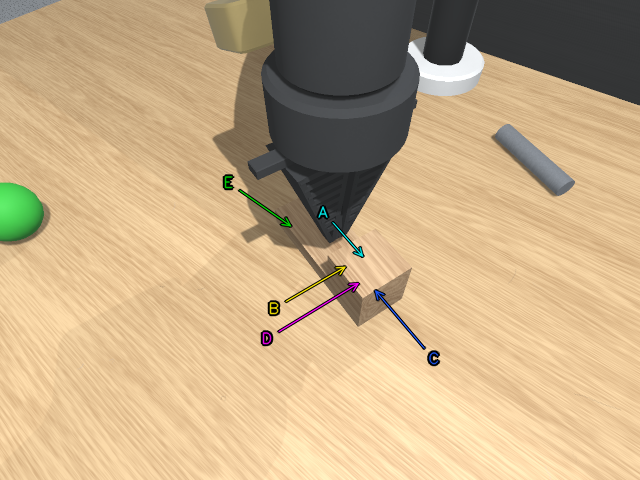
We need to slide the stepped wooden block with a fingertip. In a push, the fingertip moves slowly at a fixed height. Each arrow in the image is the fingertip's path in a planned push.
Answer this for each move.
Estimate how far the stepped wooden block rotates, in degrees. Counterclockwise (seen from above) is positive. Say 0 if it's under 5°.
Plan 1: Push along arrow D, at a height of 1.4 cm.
25
